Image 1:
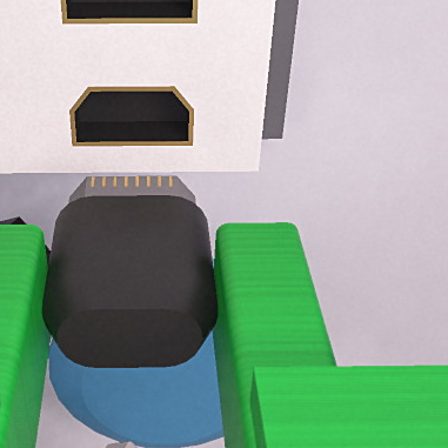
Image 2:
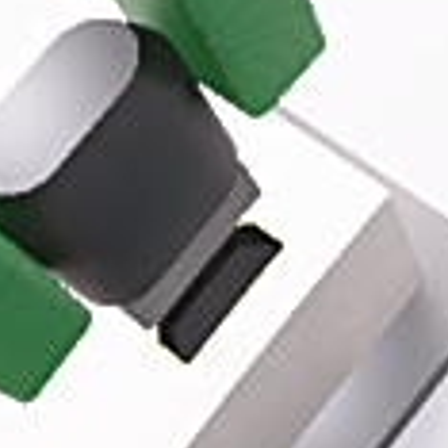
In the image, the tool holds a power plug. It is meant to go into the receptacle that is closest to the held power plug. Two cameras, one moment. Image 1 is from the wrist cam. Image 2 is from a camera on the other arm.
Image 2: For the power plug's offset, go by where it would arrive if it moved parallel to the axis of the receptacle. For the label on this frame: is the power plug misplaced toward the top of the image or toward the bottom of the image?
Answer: Bottom

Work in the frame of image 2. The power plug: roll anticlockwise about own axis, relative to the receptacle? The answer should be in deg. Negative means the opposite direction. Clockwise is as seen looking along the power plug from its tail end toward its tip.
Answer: 0

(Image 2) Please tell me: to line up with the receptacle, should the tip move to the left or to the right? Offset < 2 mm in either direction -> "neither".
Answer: Left

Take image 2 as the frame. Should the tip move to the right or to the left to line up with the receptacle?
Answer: Left

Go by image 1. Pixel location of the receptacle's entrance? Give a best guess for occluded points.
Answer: (132, 116)

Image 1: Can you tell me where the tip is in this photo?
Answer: (132, 200)

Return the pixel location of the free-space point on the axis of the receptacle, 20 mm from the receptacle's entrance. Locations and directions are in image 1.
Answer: (130, 163)

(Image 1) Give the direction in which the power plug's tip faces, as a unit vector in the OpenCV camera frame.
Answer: [-0.01, -0.64, 0.76]

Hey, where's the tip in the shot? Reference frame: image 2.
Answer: (178, 241)

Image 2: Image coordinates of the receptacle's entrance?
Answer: (211, 286)

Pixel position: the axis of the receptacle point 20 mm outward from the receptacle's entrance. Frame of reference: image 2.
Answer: (166, 238)

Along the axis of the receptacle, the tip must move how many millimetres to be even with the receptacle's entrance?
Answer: 25 mm

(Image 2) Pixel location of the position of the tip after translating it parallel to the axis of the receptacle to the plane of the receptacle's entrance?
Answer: (235, 302)

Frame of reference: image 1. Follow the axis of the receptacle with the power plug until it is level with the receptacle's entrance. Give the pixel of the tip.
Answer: (133, 138)
